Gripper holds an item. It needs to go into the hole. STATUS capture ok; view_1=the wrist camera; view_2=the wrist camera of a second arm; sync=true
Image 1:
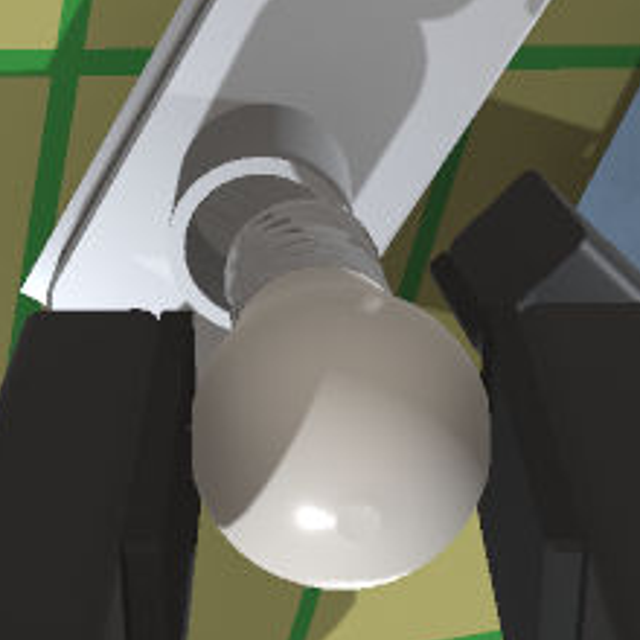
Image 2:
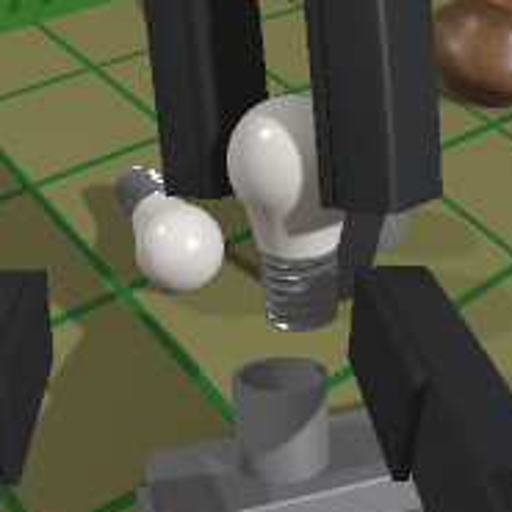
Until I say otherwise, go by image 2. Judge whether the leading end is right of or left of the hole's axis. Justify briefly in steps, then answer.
Leading end at (300, 315), hole at (279, 374)
Gap along the axis ≈ 11.5 mm
Pushed straight in, it lands at (303, 374)
Its miss has a component of 24.0 px right
Scale that way ≈ 5.35 px/mm
Offset = 24.0 / 5.35 = 4.5 mm
So: Right
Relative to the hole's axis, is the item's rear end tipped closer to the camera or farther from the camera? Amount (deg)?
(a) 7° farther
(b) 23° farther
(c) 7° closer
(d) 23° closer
c
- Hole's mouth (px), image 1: (261, 248)
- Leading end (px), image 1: (300, 266)
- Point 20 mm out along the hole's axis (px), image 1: (257, 331)
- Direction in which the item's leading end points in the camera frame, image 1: [-0.04, -0.52, 0.85]
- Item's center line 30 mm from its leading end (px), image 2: (293, 153)
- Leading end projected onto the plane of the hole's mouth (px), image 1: (300, 222)
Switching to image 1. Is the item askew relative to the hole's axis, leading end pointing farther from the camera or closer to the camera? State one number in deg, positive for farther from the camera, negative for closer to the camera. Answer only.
-5
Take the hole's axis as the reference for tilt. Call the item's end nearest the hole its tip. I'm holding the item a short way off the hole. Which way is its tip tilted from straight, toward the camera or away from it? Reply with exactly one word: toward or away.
toward
